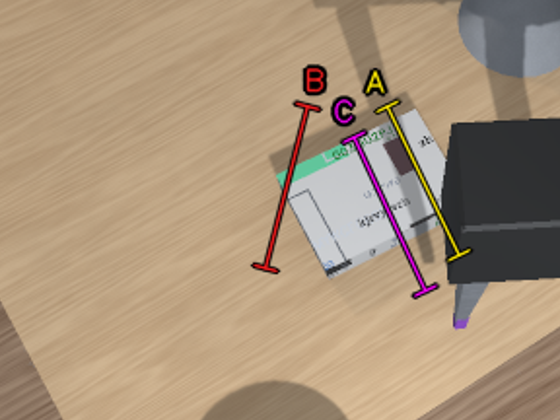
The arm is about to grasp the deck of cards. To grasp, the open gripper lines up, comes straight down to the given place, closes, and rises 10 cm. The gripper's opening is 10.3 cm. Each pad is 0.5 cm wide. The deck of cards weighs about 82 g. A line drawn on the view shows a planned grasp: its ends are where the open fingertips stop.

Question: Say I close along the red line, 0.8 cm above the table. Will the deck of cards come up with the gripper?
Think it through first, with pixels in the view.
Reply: Open fingertips: (265, 268) and (307, 106)
Way in: clear.
The fingers overlap it by 1.0 cm from their tips.
They only catch its edge, so the first finger pushes it aside.
Answer: No
